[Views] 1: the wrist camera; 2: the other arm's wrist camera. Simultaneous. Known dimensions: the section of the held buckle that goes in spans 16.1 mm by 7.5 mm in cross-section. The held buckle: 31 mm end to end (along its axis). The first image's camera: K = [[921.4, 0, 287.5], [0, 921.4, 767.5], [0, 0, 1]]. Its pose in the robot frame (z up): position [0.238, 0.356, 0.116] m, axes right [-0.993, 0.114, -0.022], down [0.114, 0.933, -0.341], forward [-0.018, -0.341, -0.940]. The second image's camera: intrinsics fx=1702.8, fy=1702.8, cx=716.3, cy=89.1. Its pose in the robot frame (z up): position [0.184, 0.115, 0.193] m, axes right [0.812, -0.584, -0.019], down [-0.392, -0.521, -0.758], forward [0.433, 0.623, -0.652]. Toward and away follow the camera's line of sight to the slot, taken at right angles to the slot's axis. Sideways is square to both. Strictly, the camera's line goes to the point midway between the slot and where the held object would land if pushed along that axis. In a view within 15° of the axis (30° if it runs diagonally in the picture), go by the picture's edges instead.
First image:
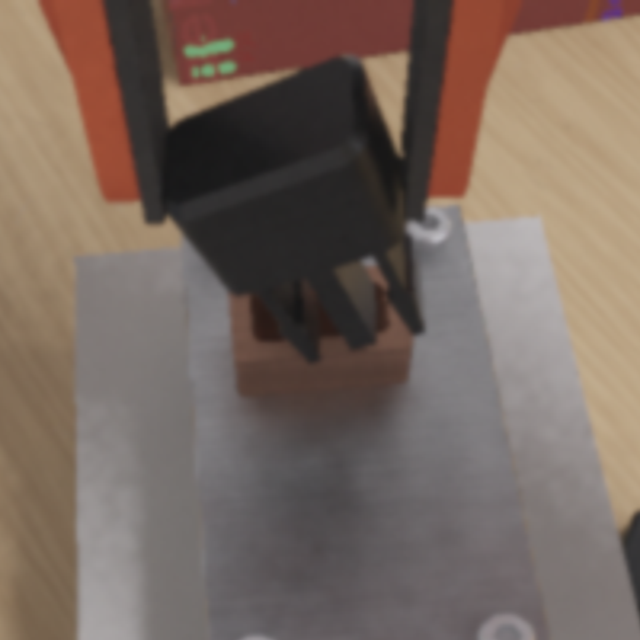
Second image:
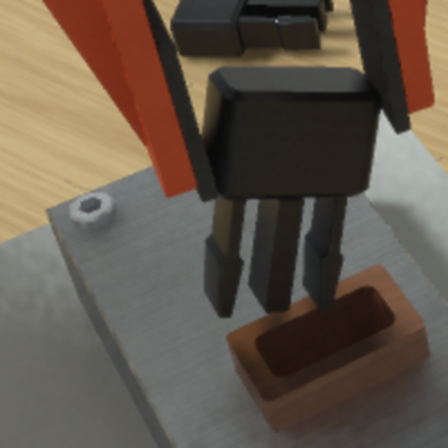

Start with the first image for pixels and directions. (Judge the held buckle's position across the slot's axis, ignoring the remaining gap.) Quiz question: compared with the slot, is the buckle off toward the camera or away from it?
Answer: Toward it
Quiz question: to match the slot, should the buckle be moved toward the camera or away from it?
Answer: Away from it
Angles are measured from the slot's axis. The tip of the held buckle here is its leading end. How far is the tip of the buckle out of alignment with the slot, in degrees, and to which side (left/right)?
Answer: 21 degrees, right
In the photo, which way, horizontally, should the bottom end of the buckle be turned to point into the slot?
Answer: Left
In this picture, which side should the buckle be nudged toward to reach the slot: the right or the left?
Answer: It should be nudged toward the left.
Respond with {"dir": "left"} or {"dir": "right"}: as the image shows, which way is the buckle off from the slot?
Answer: {"dir": "right"}
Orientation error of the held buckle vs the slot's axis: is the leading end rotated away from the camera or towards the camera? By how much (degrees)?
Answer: Away, 15°
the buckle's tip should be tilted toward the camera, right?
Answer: yes
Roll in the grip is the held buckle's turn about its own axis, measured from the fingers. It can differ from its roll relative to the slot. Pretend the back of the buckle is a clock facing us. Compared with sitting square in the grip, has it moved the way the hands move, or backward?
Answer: It has moved backward, 3°.
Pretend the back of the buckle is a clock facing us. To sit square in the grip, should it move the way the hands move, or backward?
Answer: It should move the way the hands move, 3°.
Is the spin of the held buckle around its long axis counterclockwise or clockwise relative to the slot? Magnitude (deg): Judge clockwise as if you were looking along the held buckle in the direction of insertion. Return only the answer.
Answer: Clockwise, 6°
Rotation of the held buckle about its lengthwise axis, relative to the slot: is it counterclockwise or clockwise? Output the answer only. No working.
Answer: Clockwise
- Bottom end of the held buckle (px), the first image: (364, 319)
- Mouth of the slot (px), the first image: (319, 311)
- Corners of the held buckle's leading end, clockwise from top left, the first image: (306, 307), (422, 272), (425, 333), (308, 365)
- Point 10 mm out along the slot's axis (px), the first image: (319, 241)
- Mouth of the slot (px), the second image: (325, 330)
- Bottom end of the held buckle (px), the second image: (268, 300)
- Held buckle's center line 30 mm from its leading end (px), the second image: (297, 82)
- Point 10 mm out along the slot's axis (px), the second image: (312, 276)
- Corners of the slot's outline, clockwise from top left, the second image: (250, 338), (371, 282), (400, 321), (276, 381)
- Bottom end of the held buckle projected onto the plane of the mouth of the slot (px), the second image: (273, 319)
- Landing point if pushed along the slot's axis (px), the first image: (362, 343)
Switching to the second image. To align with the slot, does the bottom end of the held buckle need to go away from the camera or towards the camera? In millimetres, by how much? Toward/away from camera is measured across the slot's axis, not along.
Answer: Towards, 4.4 mm
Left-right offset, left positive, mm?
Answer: 5.9 mm
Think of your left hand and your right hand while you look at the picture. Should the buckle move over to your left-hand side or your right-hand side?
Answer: It should move over to the right-hand side.
